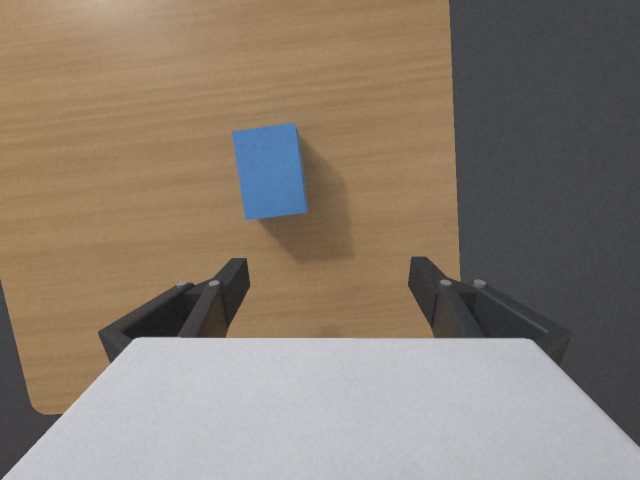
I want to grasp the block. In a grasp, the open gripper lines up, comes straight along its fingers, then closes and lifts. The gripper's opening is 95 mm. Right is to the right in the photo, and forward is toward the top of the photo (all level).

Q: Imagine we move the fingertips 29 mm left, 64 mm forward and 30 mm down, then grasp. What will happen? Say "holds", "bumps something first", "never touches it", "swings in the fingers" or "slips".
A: holds

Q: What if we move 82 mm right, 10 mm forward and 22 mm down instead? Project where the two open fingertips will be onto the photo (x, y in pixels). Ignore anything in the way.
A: [380, 251] and [526, 250]

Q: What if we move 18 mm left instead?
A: [218, 272] and [378, 271]
